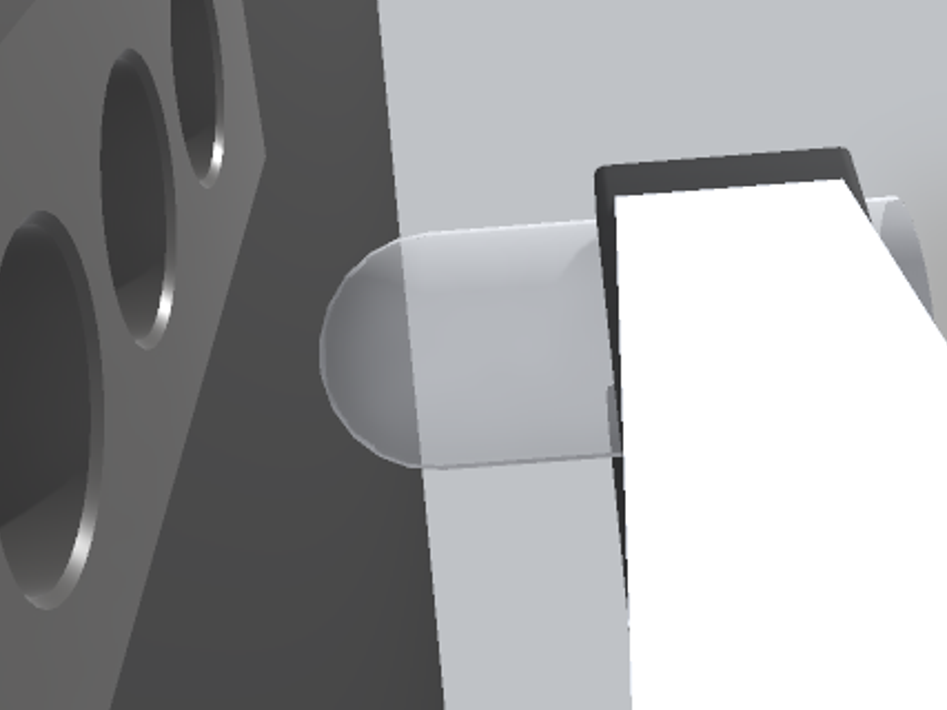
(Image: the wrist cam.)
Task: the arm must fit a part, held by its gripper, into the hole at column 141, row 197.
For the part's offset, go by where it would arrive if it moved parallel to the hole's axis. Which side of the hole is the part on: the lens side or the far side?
the far side
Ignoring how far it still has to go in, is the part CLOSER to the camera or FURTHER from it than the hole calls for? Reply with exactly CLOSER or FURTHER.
FURTHER
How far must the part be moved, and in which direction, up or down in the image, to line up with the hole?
13.1 mm up
